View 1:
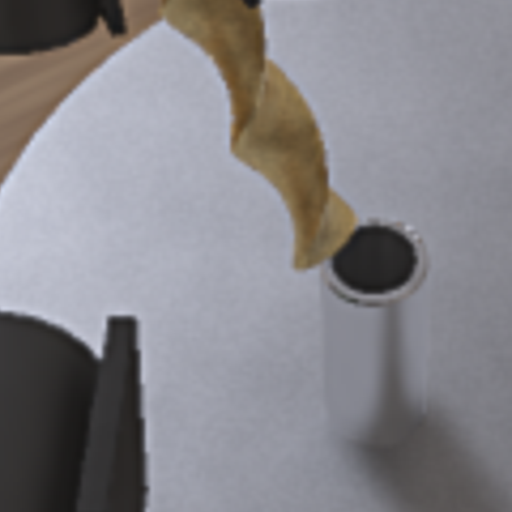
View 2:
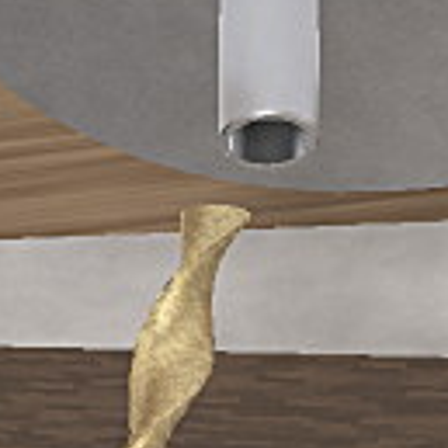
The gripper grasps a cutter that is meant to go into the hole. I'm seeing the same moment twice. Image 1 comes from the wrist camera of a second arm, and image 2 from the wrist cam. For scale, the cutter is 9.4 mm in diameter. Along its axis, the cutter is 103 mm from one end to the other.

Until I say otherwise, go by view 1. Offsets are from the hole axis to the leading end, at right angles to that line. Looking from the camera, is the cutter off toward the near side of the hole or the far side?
Near side

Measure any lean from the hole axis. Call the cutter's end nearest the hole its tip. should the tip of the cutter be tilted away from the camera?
no

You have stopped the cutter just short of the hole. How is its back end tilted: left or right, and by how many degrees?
Left, 14°

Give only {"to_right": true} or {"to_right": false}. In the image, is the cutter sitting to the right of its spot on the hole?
{"to_right": false}

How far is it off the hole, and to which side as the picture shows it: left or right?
5.4 mm to the left
